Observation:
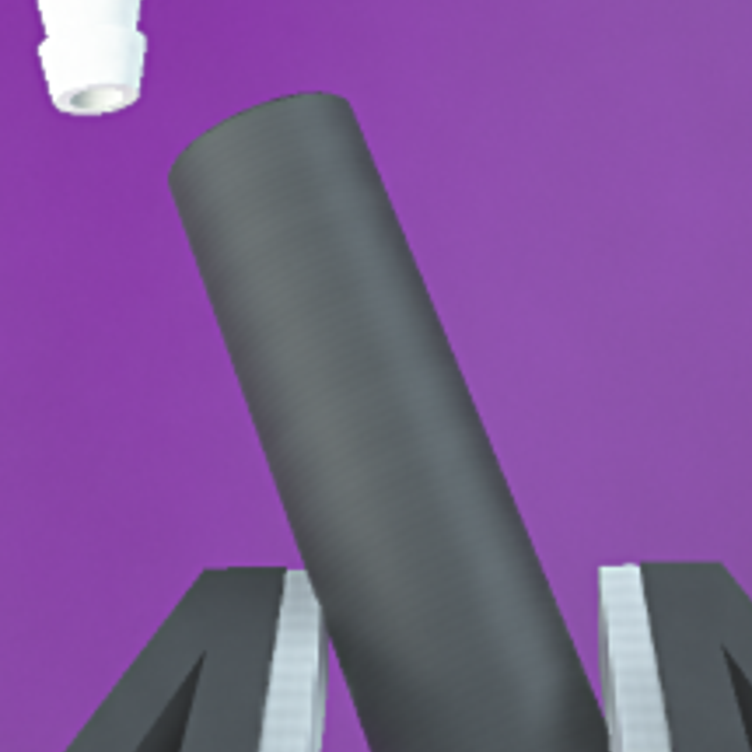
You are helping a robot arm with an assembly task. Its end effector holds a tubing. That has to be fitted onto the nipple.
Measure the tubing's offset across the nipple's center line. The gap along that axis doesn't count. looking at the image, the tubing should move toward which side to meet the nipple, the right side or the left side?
the left side

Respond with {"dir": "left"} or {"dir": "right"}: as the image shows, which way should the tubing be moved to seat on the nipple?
{"dir": "left"}

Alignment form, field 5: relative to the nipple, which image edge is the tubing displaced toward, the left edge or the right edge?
Right edge

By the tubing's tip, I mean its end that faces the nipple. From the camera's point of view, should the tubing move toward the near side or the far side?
Toward the near side.

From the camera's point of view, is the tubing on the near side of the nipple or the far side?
The far side.

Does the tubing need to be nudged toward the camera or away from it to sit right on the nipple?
Toward it

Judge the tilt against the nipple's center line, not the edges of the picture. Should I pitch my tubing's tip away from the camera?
No.

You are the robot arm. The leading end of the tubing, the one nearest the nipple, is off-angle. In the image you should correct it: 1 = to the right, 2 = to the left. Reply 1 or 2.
1
